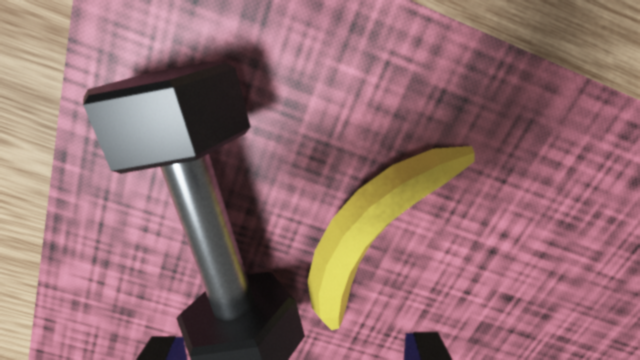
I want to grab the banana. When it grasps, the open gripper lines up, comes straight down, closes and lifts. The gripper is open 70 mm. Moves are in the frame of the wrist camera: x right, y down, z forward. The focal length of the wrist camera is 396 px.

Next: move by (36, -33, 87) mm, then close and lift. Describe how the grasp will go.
The fingers miss it, and close on air.
